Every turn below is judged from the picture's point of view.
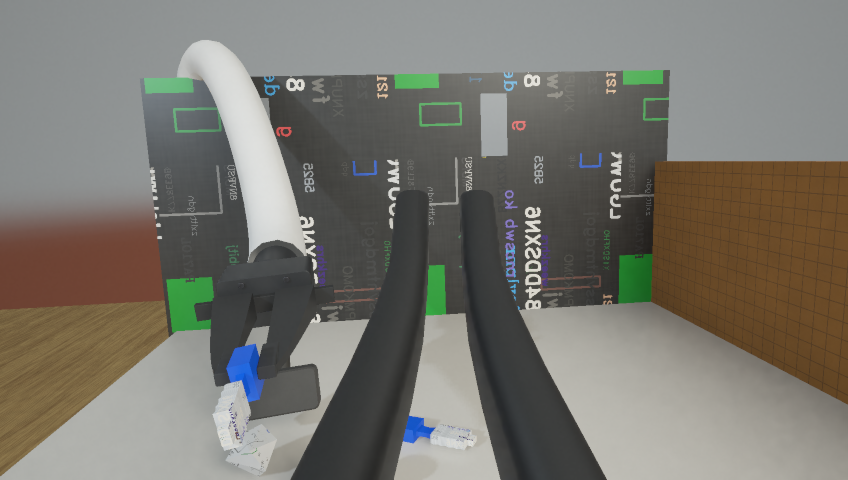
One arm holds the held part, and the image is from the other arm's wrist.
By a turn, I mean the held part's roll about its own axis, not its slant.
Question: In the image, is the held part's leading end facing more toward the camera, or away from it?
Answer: Toward
